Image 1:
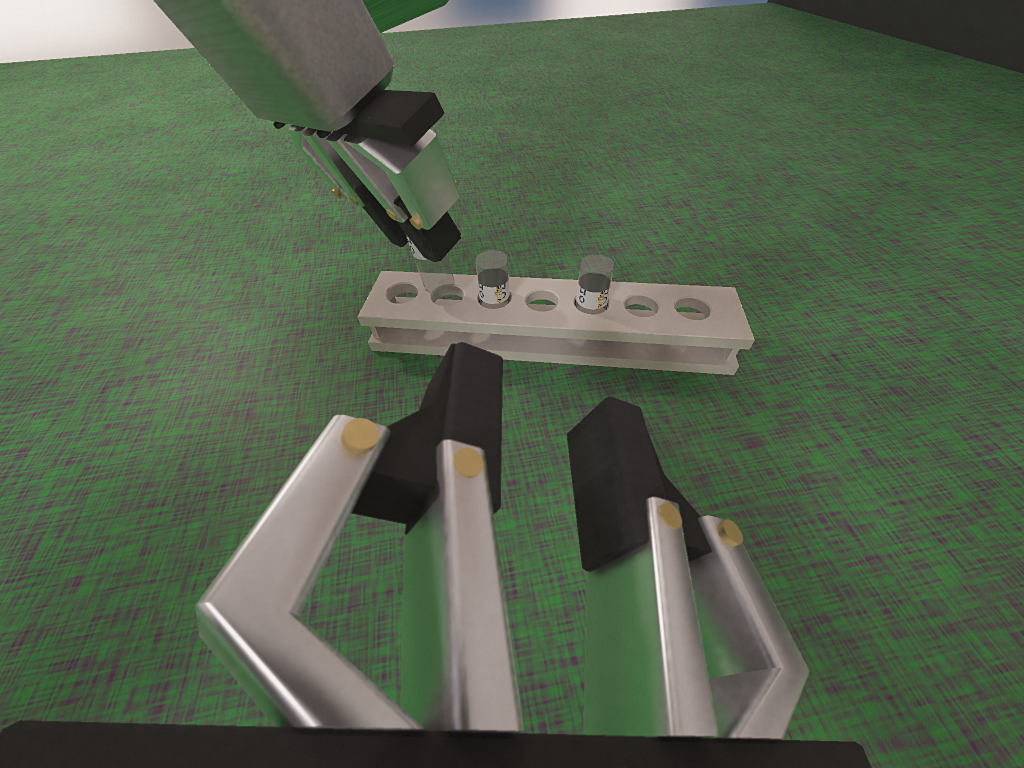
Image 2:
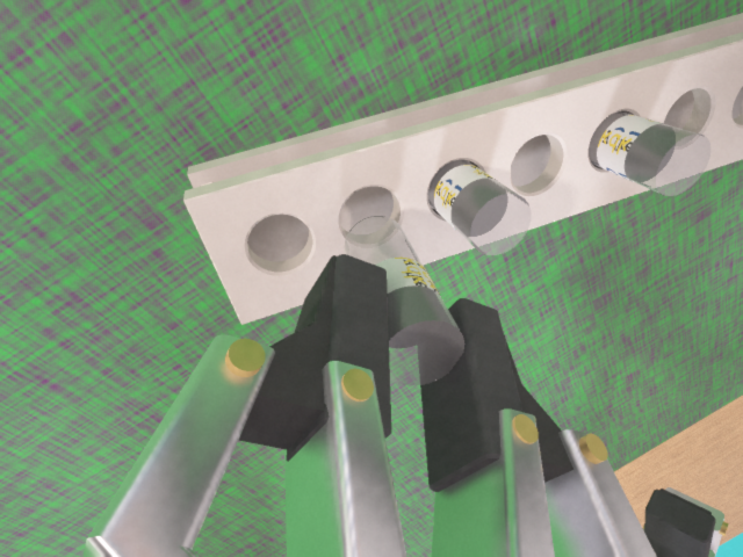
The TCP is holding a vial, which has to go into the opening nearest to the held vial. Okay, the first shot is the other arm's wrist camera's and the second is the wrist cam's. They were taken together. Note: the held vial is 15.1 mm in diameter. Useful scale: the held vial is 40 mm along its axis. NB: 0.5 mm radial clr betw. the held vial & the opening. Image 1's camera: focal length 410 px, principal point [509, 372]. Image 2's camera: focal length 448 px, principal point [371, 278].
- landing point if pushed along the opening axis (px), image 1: [442, 297]
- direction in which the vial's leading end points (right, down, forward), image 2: [-0.20, -0.55, 0.81]
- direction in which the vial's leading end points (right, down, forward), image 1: [0.12, 0.64, 0.76]
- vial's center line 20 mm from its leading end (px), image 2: [394, 288]
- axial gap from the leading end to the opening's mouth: 8 mm
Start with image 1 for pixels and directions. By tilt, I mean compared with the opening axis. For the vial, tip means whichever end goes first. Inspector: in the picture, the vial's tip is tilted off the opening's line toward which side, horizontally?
Right
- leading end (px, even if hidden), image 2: [374, 241]
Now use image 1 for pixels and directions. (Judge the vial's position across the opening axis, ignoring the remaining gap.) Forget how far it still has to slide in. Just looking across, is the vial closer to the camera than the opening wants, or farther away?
closer
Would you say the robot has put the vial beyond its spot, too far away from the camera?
No
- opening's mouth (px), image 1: [447, 294]
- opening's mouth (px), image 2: [371, 217]
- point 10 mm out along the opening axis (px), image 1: [444, 278]
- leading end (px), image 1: [439, 285]
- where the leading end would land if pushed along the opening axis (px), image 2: [365, 228]
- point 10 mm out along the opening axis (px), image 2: [383, 234]
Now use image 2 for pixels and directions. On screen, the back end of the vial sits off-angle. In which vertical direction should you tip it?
Up
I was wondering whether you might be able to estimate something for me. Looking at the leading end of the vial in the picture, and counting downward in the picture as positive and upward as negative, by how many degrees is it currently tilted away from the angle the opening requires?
-1.9°
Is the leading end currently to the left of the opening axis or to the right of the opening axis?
left
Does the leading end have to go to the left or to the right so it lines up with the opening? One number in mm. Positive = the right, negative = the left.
2
